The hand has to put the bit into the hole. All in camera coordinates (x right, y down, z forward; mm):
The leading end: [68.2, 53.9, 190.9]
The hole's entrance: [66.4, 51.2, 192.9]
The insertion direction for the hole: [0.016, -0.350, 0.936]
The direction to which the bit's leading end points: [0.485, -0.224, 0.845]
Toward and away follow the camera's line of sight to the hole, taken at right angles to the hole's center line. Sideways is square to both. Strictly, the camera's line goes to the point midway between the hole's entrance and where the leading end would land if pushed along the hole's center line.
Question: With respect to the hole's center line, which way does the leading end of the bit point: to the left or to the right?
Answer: right
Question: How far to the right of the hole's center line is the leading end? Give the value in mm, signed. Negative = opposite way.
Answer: +0.7
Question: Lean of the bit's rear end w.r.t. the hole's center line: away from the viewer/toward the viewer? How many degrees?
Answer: 19° toward
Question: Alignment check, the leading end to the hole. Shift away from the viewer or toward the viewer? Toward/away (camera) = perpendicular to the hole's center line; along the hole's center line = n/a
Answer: toward
